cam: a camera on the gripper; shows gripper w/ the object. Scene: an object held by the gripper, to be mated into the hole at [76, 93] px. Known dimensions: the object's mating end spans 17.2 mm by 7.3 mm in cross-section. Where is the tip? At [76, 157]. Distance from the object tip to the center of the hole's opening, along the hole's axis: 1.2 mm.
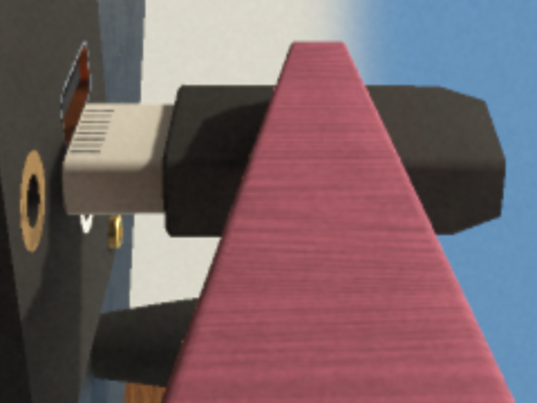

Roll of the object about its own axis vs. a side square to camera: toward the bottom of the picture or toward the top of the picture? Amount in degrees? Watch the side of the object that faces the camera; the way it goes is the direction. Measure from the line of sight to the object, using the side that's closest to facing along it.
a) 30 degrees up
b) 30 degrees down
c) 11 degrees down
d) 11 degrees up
b

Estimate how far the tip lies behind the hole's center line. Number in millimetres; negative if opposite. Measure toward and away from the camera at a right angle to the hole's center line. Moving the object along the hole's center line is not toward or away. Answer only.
-6.2
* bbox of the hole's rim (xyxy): [61, 44, 89, 146]
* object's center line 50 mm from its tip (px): [482, 156]
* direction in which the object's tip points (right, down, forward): [-1.00, -0.01, -0.09]
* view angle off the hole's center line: 79 degrees
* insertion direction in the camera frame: [-1.00, 0.00, -0.09]
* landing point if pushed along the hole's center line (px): [65, 157]
